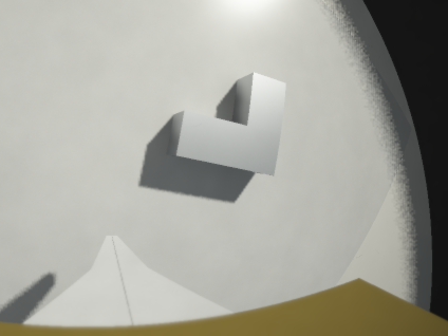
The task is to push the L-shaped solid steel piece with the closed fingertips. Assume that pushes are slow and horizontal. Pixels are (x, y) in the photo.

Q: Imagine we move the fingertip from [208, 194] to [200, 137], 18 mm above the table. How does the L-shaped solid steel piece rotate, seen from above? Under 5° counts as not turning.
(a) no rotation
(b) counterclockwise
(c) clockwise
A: c
